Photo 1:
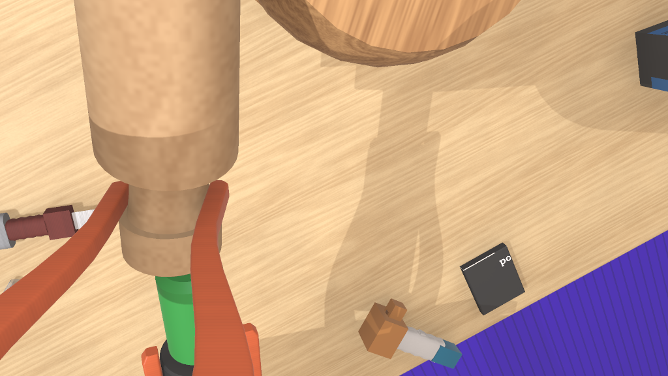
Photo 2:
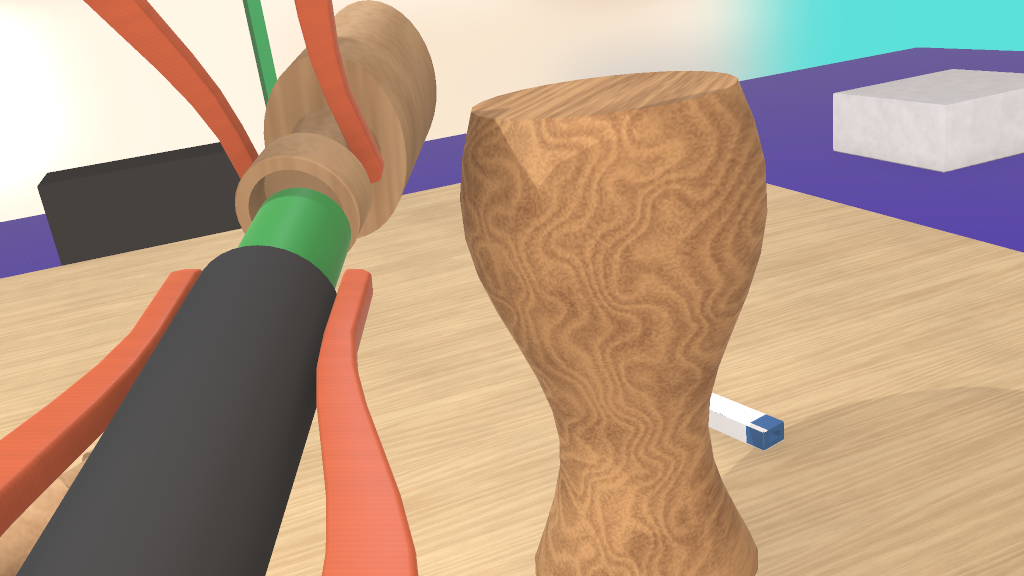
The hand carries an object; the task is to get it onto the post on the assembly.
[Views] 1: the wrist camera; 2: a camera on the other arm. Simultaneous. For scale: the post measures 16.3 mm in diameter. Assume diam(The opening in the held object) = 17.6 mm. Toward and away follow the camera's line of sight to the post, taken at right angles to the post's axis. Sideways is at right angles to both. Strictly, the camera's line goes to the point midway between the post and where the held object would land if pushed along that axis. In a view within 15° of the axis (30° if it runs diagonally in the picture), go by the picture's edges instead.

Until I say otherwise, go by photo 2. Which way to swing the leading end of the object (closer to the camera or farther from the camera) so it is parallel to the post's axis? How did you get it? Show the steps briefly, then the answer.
Leading end at [296, 214]
50 mm back along its center line: [359, 112]
If it were straight, that would be at [342, 119]
The difference has a component of 14.3 px closer to the camera
At about 4.1 px/mm, that's 14.3 / 4.1 = 3.5 mm
Its rear end leans asin(3.5 / 50) = 4° that way, so its leading end points farther from the camera
Final answer: Closer
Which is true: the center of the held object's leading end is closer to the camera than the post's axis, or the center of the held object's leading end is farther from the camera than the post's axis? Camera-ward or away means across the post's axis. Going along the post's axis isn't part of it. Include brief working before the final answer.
Photo 2: leading end at [296, 214], post at [305, 226]
Photo 1: leading end at [172, 247], post at [188, 265]
Let g be the gap along the axis, d the offset away from photo 2's camera, and s the offset to the right in photo 2
s ≈ -2.2 mm
In photo 2 it looks 1.2 mm out along the axis: 0.49 g - 0.87 d - 0.01 s = 1.2
In photo 1 it looks 5.0 mm out along the axis: 0.81 g + 0.51 d + 0.31 s = 5.0
Solving: g = 5.8 mm, d = 1.9 mm
Final answer: Farther
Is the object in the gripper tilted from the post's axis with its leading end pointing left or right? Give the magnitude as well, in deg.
3° left
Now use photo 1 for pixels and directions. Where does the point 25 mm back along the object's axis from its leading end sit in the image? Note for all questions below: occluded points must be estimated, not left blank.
[167, 153]
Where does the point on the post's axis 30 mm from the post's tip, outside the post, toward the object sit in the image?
[171, 155]
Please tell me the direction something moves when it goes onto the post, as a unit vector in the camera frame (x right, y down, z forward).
[0.00, 0.87, 0.50]
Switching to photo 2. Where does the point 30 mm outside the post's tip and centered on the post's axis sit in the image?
[335, 160]
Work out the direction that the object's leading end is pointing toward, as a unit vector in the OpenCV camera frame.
[-0.08, 0.53, -0.84]
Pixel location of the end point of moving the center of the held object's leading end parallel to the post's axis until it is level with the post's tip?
[289, 229]
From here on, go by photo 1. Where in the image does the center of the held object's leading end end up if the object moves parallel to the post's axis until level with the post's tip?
[176, 266]
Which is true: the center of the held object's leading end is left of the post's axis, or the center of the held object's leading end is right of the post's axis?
Left
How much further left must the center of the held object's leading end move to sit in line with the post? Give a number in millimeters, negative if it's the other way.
-2.9
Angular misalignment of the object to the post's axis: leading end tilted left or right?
Left
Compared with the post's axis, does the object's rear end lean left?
No
